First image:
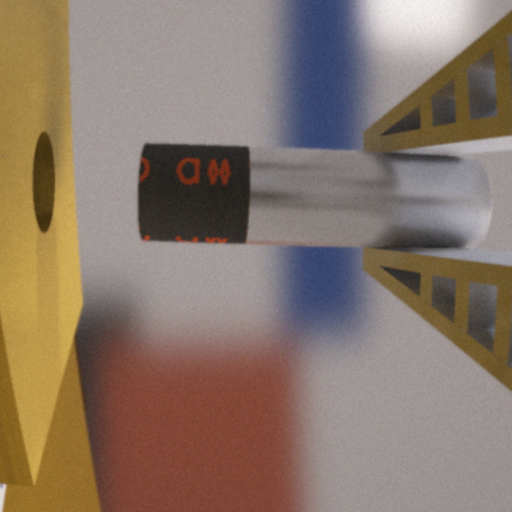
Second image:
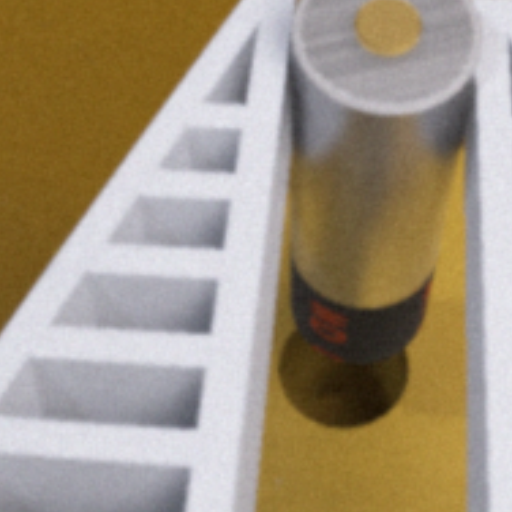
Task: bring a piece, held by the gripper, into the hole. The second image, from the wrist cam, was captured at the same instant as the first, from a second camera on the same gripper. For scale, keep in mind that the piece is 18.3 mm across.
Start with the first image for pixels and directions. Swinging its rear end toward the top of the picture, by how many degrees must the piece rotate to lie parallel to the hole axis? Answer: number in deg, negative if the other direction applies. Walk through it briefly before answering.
Tip at [142, 191]
50 mm back along its center line: [403, 200]
If it were straight, that would be at [399, 192]
The difference has a component of 7.9 px toward the bottom of the picture
At about 5.11 px/mm, that's 7.9 / 5.11 = 1.5 mm
Its rear end leans asin(1.5 / 50) = 2° that way, so its tip points toward the top of the picture
Final answer: 2

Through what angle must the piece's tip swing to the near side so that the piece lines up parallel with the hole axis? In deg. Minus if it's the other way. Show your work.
Tip at [142, 191]
50 mm back along its center line: [403, 200]
If it were straight, that would be at [399, 192]
The difference has a component of 4.8 px to the near side
At about 1.88 px/mm, that's 4.8 / 1.88 = 2.6 mm
Its rear end leans asin(2.6 / 50) = 3° that way, so its tip points to the far side
Final answer: 3

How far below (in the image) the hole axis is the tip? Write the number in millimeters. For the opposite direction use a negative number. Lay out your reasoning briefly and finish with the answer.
Tip at [142, 191], hole at [44, 182]
Gap along the axis ≈ 18.3 mm
Pushed straight in, it lands at [46, 191]
Its miss has a component of 9.7 px toward the bottom of the picture
Scale that way ≈ 5.33 px/mm
Offset = 9.7 / 5.33 = 1.8 mm
Final answer: 1.8

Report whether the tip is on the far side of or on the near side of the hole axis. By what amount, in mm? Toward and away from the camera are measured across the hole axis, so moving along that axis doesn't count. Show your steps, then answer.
The first image: tip at [142, 191], hole at [44, 182]
The second image: tip at [358, 301], hole at [343, 367]
Let g be the gap along the axis, d the offset away from the first image's camera, and s the offset downward in the first image
s ≈ 1.8 mm
In the first image it looks 18.2 mm out along the axis: 0.98 g + 0.22 d = 18.2
In the second image it looks 8.9 mm out along the axis: 0.4 g + 0.92 d - 0.02 s = 8.9
Solving: g = 18.2 mm, d = 1.8 mm
Final answer: Far side, 1.8 mm
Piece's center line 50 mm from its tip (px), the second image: [378, 110]
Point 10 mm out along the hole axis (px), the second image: [344, 338]
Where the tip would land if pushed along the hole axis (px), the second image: [356, 357]
